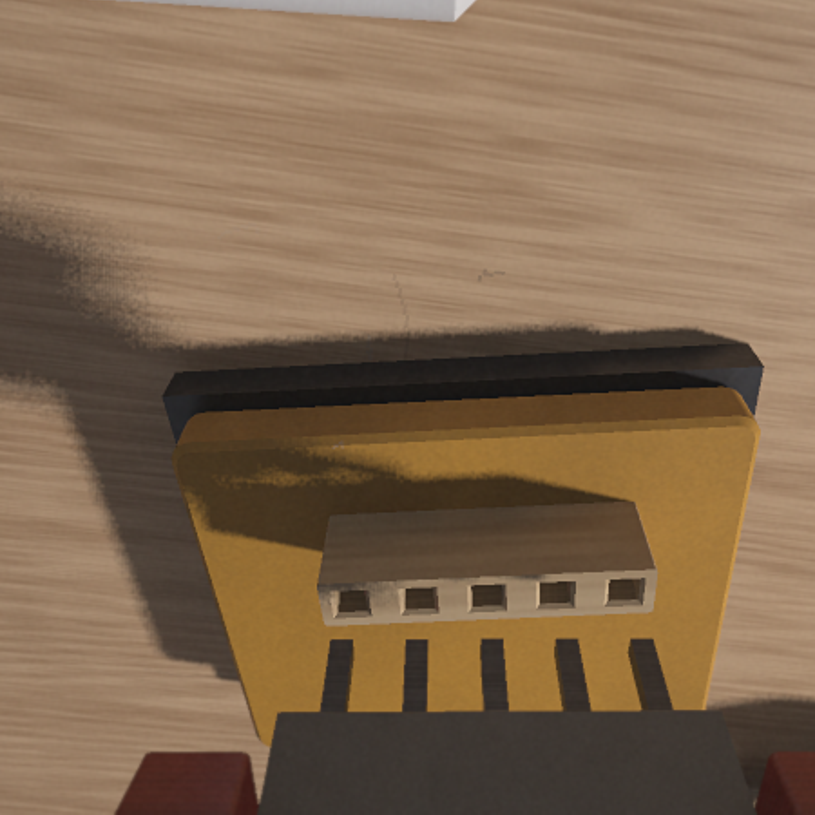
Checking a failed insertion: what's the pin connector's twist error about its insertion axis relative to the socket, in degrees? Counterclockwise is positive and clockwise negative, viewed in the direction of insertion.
-3°
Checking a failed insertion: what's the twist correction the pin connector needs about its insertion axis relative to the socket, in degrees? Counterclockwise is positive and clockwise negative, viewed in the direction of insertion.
3°
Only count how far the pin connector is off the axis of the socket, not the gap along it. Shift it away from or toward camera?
Away
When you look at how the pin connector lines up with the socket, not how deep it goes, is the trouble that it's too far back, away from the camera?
No
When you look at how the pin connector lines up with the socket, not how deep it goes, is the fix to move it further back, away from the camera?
Yes
